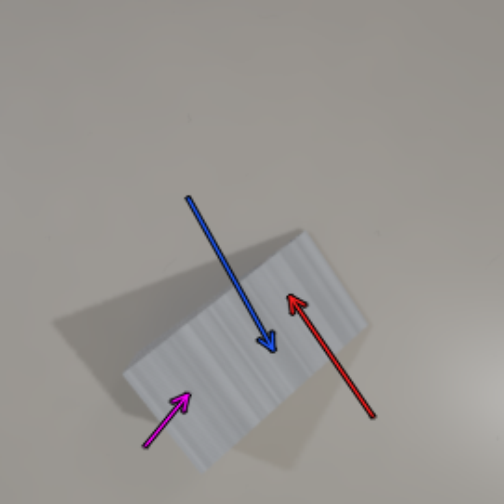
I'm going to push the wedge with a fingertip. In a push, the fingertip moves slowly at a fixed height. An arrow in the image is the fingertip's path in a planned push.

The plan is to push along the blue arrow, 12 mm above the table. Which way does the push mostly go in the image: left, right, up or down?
down

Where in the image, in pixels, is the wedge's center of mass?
(228, 361)

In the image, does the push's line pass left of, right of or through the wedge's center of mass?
Right of it

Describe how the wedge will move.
It slides, and turns clockwise by about 35° (seen from above).
